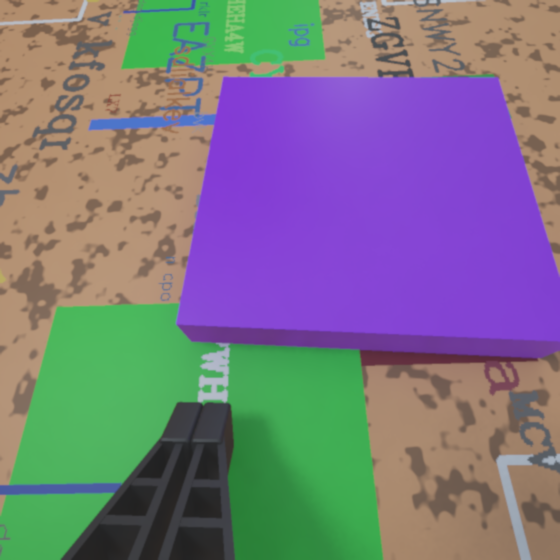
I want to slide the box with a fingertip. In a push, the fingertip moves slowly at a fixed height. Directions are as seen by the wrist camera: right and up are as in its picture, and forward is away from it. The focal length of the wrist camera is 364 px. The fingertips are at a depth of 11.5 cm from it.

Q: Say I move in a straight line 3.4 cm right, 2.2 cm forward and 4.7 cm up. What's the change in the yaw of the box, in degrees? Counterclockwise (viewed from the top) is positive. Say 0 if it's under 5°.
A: 0

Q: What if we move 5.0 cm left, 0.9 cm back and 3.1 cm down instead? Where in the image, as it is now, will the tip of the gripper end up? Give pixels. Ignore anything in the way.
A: [27, 543]

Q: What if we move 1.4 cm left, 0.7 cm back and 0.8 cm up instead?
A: [154, 406]
